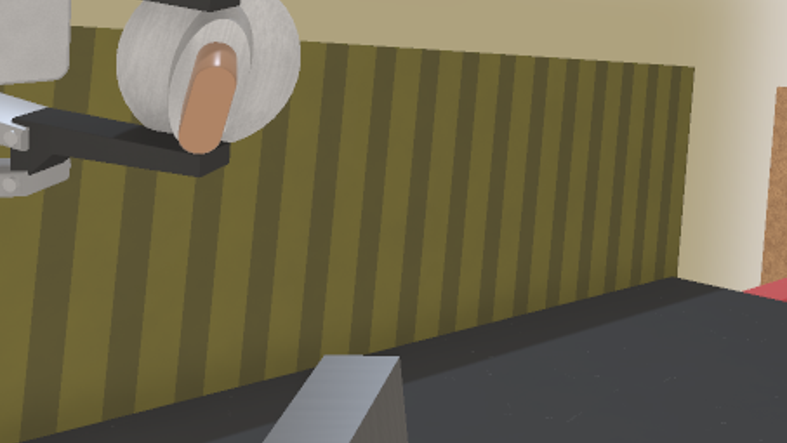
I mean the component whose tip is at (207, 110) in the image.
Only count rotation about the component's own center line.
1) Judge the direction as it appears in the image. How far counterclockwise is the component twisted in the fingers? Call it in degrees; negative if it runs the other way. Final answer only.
-11

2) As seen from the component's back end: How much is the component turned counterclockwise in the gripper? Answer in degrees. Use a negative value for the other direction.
11

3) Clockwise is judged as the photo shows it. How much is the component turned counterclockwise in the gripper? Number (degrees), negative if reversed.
-11
